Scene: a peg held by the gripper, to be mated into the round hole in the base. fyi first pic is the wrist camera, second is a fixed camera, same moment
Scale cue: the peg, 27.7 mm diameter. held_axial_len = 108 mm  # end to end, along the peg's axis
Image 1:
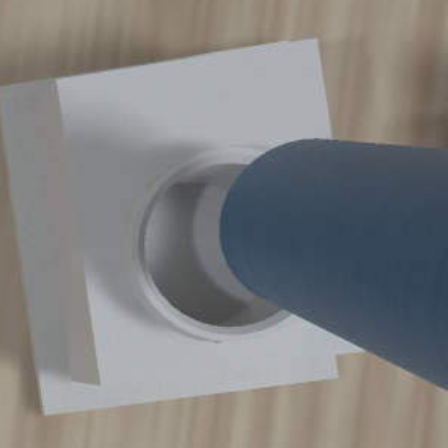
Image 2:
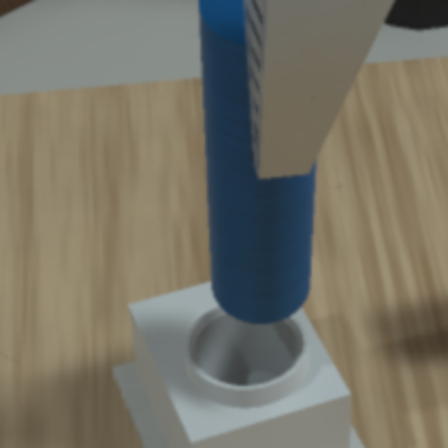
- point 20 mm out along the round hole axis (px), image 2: [243, 293]
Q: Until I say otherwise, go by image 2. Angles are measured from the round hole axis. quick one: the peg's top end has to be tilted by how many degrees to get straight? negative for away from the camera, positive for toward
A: -12°
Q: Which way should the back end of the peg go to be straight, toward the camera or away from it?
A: Away from the camera, by 12°.
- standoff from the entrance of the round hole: 21.7 mm
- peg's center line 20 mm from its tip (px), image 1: [356, 237]
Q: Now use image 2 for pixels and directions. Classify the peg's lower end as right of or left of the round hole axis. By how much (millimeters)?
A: 5.0 mm right
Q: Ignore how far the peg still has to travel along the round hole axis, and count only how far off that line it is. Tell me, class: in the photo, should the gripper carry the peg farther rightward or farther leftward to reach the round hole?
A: It should carry it farther leftward.
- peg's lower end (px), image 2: [260, 282]
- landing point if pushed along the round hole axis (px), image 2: [263, 337]
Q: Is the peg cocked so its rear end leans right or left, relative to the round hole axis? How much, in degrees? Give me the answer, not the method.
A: 2° right
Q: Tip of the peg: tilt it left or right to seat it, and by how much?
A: Right by 2°
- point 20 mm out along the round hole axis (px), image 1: [269, 233]
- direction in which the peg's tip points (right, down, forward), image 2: [0.01, 0.52, 0.85]
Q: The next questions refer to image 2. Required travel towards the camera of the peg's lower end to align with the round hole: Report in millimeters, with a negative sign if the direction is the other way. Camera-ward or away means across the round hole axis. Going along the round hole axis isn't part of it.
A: 2.2
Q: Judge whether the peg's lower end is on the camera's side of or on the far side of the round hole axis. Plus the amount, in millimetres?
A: 2.2 mm to the far side
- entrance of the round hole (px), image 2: [246, 343]
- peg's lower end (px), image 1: [307, 224]
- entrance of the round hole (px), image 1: [231, 244]
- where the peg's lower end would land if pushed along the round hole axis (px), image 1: [262, 236]
